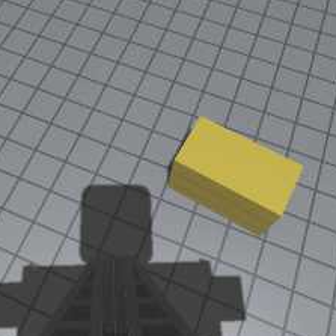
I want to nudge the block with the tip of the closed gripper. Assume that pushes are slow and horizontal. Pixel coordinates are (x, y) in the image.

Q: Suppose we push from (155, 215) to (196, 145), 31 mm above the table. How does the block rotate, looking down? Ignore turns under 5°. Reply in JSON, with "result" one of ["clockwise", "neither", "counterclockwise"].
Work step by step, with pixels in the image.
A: In the image, it goes mostly up.
The center of mass is at (230, 177). Projected to the push's height, it's at (235, 167).
The push's line passes left of the center of mass.
Pushing up, left of the center of mass, turns it clockwise.
Answer: {"result": "clockwise"}
